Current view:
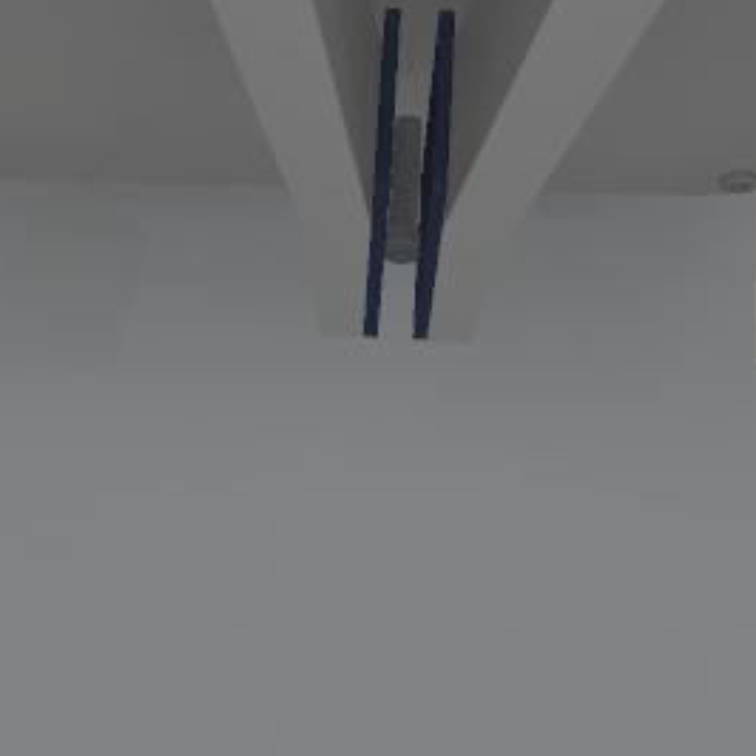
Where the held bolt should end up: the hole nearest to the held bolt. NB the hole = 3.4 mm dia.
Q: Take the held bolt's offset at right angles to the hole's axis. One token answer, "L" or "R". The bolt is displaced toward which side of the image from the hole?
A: R

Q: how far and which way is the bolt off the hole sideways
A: 1 mm right

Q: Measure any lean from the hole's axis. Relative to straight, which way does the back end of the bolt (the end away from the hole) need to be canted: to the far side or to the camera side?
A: Far side
